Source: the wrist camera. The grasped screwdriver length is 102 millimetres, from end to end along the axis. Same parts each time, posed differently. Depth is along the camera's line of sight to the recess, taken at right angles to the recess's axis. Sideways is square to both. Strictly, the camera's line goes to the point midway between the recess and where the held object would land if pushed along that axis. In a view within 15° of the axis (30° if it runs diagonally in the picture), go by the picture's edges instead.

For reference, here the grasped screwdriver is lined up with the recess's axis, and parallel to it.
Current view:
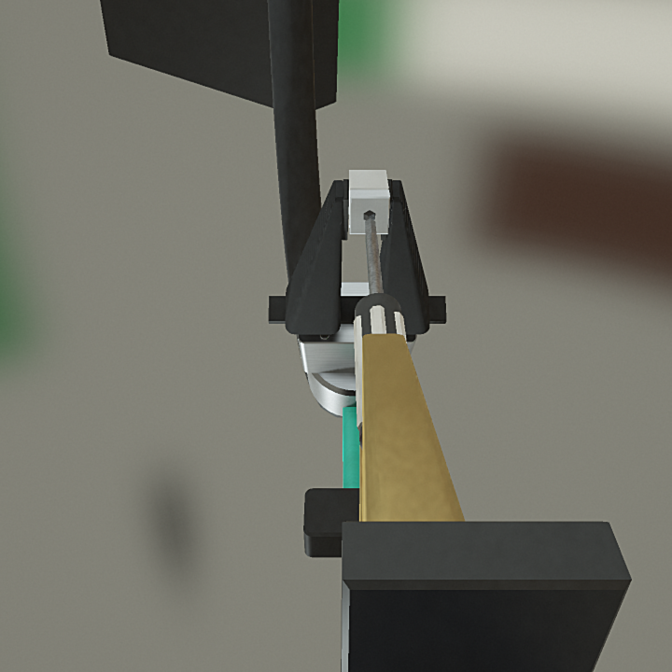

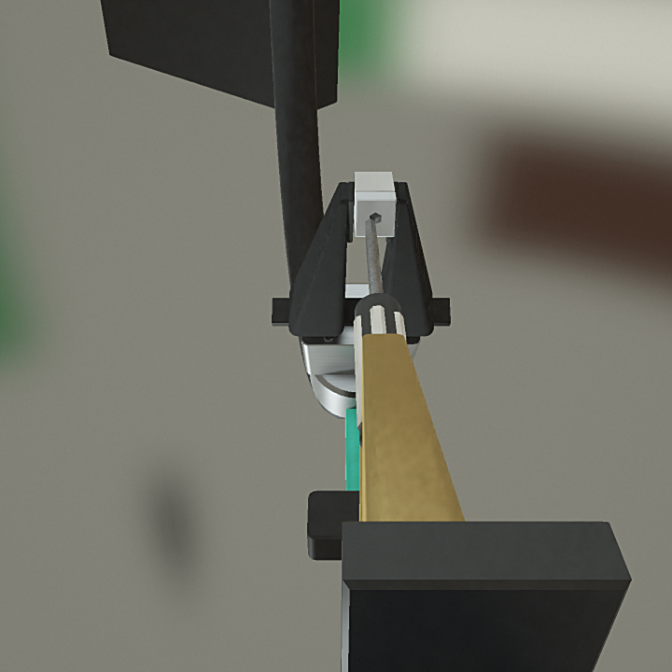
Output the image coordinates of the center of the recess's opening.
(375, 218)
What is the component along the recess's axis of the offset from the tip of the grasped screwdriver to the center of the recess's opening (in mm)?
3.6

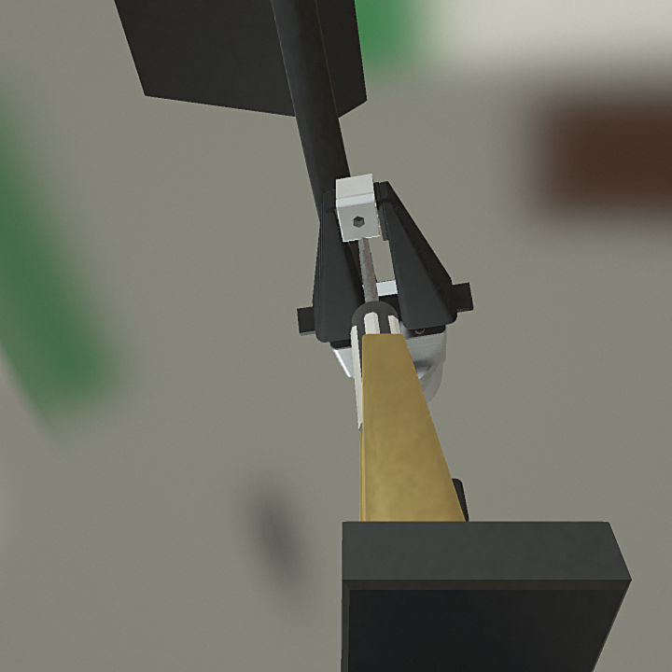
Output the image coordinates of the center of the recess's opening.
(358, 221)
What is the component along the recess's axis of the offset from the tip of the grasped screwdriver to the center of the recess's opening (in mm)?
10.0

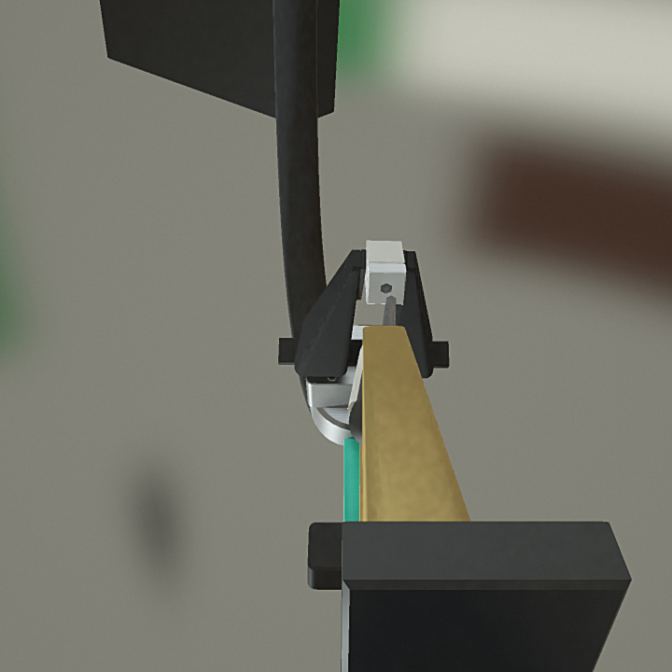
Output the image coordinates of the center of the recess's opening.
(386, 288)
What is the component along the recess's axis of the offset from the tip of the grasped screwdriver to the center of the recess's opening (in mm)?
8.0

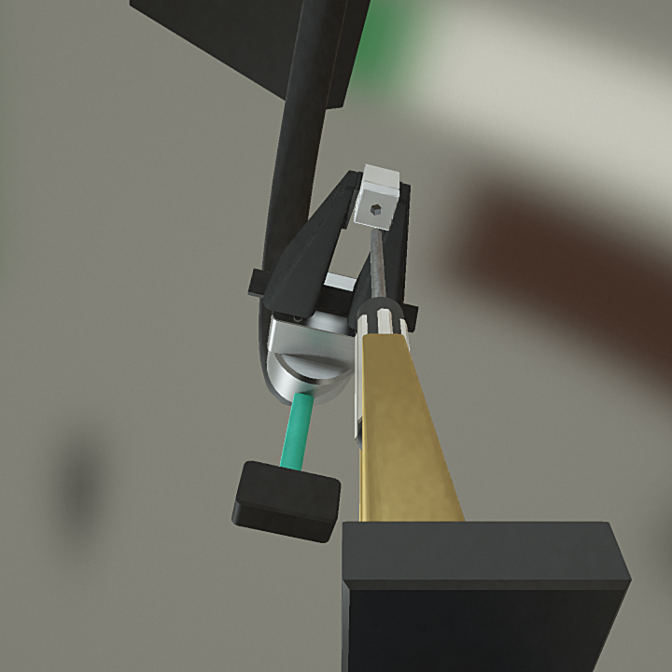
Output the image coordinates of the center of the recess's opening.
(376, 209)
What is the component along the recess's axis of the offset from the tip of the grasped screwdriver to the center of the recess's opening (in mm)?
20.4

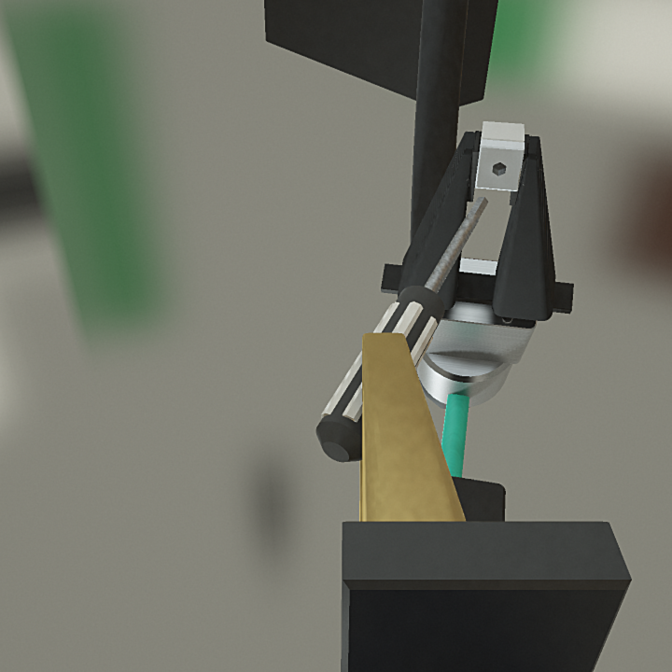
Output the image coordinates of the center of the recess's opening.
(499, 169)
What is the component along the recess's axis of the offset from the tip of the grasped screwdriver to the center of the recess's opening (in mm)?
7.1

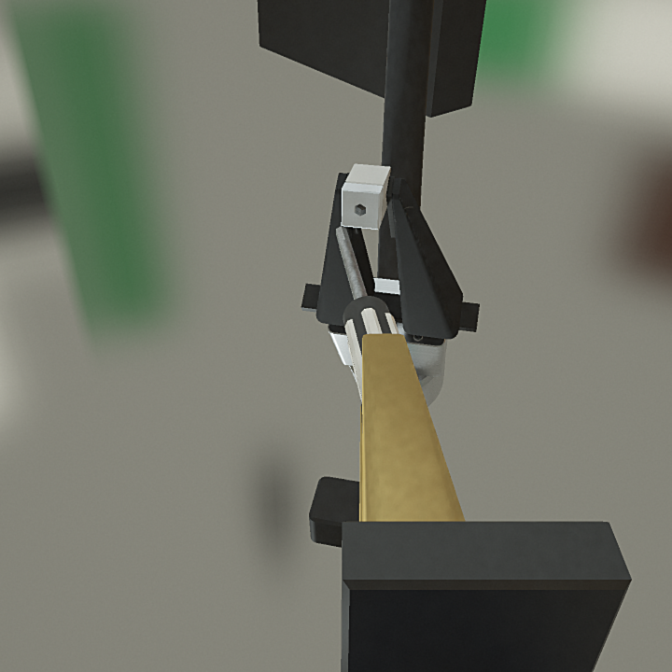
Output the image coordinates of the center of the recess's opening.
(360, 210)
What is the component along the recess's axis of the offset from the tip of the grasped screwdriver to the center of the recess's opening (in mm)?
11.7

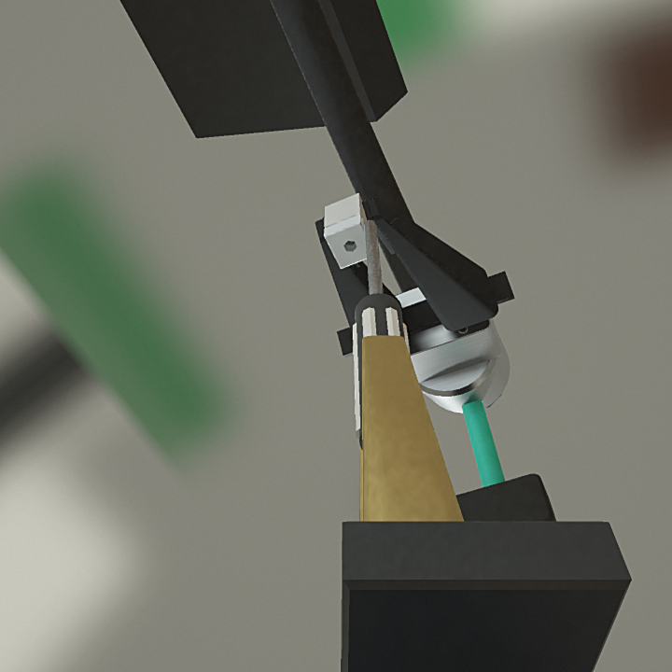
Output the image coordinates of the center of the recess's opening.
(350, 246)
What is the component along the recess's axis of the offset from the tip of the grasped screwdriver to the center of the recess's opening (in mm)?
0.2
